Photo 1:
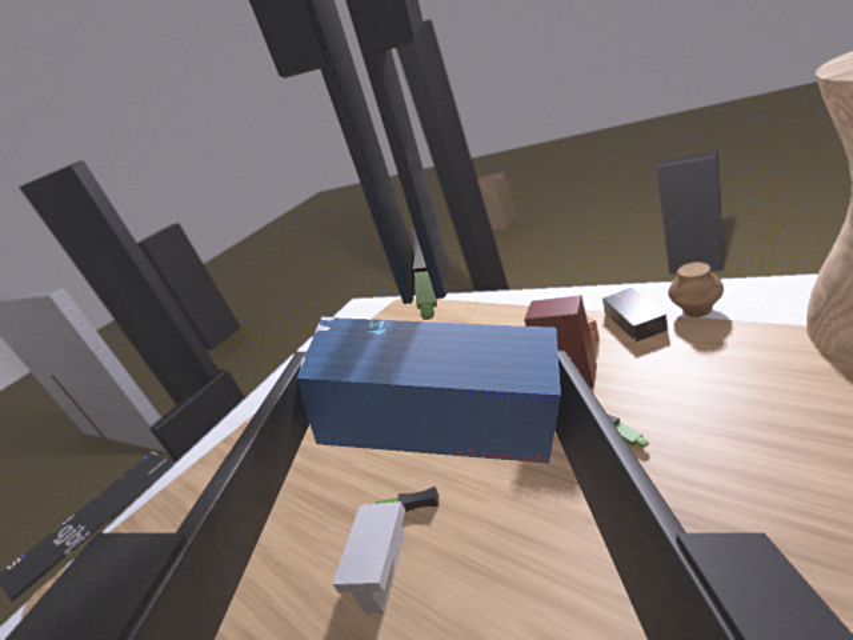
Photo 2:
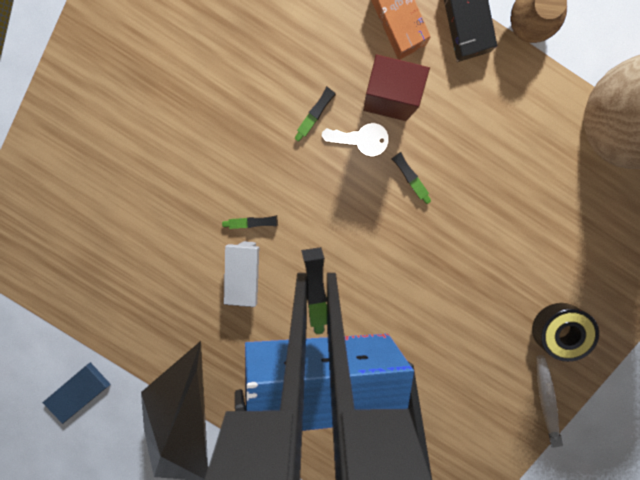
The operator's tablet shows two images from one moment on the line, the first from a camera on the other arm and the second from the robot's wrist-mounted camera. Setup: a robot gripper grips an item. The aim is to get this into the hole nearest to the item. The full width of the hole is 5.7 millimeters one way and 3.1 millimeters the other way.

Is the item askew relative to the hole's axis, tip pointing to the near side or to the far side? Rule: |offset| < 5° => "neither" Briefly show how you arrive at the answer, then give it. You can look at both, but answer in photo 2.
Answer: If it were straight, the item would be seen about 59° from end-on
It's seen about 44° from end-on
Its tail end leans 59 - 44 = 15° to the near side, so its tip points to the far side
=> far side
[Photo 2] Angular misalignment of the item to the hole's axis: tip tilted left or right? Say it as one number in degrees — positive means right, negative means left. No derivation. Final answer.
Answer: +6
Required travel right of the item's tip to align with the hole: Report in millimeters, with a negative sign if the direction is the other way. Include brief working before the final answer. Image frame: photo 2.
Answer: Tip at (319, 332), hole at (327, 360)
Gap along the axis ≈ 14.8 mm
Pushed straight in, it lands at (317, 361)
Its miss has a component of 9.7 px left
Scale that way ≈ 2.19 px/mm
Offset = 9.7 / 2.19 = 4.4 mm
=> +4.4
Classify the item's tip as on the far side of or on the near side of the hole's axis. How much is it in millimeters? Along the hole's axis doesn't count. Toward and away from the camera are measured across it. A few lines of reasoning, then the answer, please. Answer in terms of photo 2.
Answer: Photo 2: tip at (319, 332), hole at (327, 360)
Photo 1: tip at (427, 318), hole at (435, 348)
Let g be the gap along the axis, d the offset away from photo 2's camera, and s the offset to the right in photo 2
s ≈ -4.4 mm
In photo 2 it looks 11.2 mm out along the axis: 0.82 g + 0.57 d + 0.01 s = 11.2
In photo 1 it looks 9.9 mm out along the axis: 0.7 g - 0.65 d + 0.31 s = 9.9
Solving: g = 14.7 mm, d = -1.5 mm
=> near side, 1.5 mm
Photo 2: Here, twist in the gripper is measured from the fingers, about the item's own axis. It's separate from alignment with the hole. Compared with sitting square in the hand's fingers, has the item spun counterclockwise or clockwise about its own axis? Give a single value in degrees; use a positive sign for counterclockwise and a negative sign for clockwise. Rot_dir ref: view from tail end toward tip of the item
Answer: +9
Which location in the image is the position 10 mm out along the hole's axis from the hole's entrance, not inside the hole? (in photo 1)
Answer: (439, 328)
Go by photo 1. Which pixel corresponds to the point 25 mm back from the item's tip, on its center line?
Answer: (424, 266)
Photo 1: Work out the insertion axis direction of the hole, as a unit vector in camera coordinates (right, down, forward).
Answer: [-0.13, 0.66, -0.74]
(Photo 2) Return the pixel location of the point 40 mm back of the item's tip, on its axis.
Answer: (313, 259)
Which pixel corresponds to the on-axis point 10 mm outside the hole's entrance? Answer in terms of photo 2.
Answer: (328, 341)
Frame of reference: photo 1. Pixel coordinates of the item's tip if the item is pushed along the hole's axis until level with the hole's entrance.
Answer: (421, 346)
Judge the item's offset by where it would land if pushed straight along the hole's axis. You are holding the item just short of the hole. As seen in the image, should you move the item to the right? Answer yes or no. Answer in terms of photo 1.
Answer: Yes
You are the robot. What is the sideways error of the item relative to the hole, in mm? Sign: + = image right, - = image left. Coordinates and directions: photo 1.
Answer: -4.6 mm
